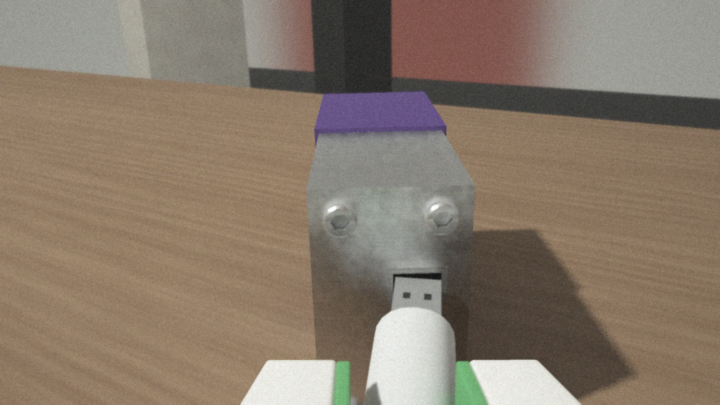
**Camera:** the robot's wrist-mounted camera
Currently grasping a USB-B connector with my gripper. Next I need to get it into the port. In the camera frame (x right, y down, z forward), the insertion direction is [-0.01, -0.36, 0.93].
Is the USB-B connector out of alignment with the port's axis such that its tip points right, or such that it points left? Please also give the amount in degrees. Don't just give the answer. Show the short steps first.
Tip at [417, 295]
20 mm back along its center line: [412, 371]
If it were straight, that would be at [431, 364]
The difference has a component of 20.2 px left
At about 6.78 px/mm, that's 20.2 / 6.78 = 3.0 mm
Its back end leans asin(3.0 / 20) = 9° that way, so its tip points right
Answer: right, 9°
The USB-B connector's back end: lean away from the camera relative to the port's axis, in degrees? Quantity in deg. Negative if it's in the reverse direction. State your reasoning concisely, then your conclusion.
If it were straight, the USB-B connector would be seen about 31° from end-on
It's seen about 34° from end-on
Its back end leans 34 - 31 = 3° farther from the camera, so its tip points closer to the camera
Answer: 3
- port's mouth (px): [416, 292]
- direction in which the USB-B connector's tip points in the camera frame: [0.13, -0.42, 0.90]
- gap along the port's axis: 0.8 mm
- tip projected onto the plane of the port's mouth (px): [416, 293]
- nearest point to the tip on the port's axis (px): [417, 294]
